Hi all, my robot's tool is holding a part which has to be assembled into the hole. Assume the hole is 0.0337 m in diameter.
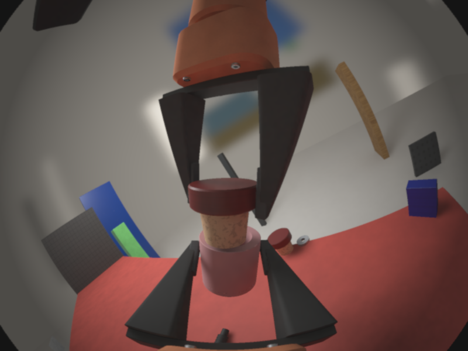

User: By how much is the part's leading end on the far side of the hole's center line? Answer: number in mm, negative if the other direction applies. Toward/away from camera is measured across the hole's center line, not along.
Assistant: -8.3
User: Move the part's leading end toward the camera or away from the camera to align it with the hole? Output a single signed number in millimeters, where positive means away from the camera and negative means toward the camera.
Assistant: 8.3
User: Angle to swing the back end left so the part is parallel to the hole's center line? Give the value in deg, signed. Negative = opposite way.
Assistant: -2
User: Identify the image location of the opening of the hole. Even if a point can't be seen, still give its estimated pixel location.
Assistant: x=229, y=235
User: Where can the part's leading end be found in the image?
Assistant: x=225, y=238
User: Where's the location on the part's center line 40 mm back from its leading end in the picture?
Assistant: x=223, y=182
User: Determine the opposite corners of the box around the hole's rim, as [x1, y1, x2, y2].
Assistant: [207, 226, 251, 247]
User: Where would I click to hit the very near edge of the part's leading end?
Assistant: x=225, y=248
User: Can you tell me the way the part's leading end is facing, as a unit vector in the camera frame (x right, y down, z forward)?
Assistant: [0.02, 0.99, 0.15]
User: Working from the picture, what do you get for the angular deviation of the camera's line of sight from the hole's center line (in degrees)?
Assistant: 61°
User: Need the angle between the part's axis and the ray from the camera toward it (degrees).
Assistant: 62°
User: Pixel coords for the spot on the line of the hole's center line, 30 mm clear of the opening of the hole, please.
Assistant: x=230, y=197
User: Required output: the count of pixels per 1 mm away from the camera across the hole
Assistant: 0.6
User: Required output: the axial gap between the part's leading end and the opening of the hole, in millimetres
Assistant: 2.3 mm
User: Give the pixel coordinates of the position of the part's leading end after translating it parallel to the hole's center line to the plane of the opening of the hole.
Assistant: x=225, y=240
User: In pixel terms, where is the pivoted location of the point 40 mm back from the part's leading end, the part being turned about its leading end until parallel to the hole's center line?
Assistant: x=225, y=182
